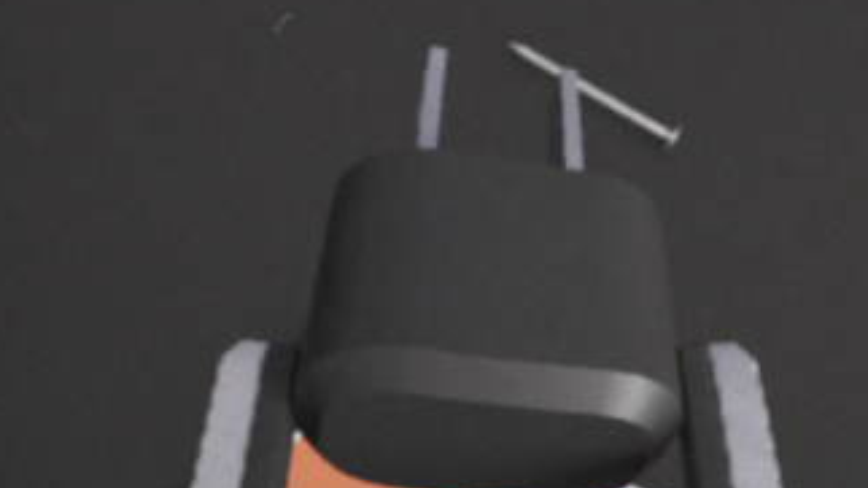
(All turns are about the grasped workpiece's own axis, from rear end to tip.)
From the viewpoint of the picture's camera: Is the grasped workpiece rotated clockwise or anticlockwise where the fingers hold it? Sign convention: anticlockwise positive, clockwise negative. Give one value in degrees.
-11
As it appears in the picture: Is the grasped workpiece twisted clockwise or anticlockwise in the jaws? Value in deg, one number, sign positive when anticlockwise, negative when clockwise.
-11
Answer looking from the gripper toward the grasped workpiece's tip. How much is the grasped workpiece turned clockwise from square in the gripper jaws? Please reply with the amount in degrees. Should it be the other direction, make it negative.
+11
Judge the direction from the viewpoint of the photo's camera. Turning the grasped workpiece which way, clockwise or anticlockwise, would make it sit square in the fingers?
anticlockwise
